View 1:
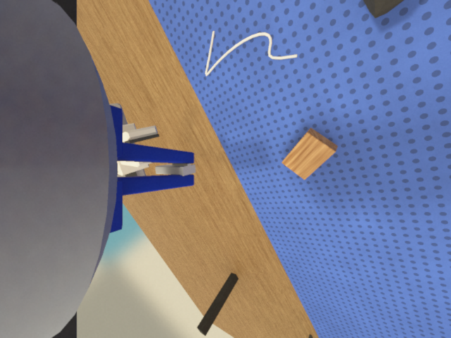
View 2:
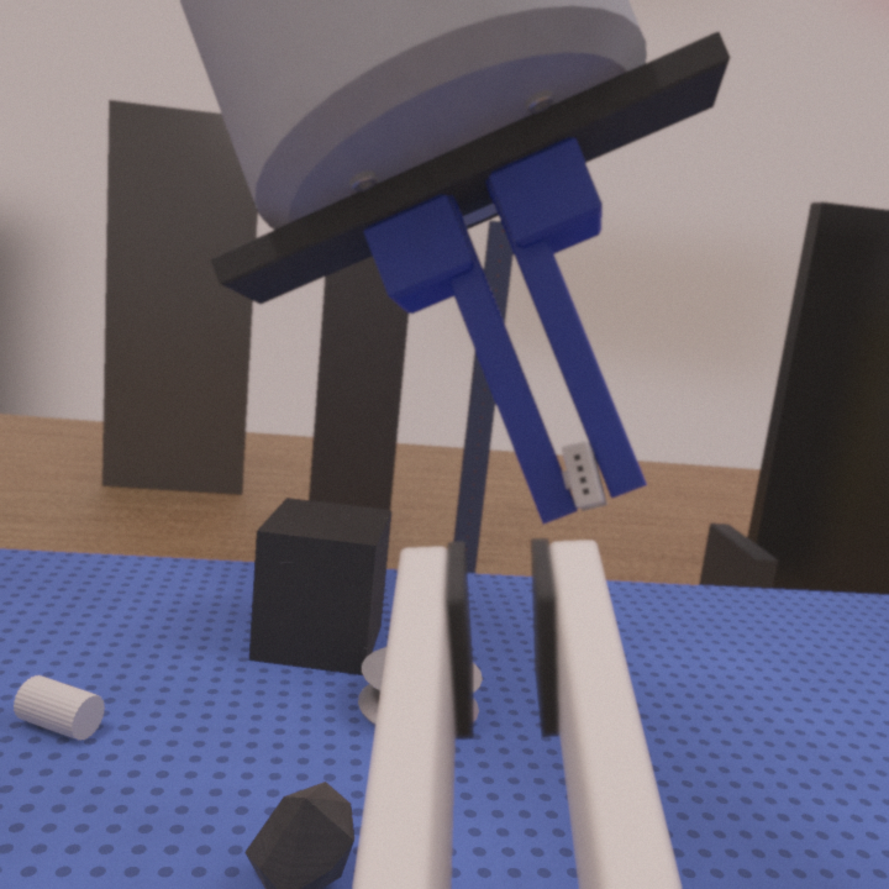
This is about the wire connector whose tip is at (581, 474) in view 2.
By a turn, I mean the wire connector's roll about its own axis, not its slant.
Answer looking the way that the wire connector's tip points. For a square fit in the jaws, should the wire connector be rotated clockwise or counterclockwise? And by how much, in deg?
Clockwise, 7°
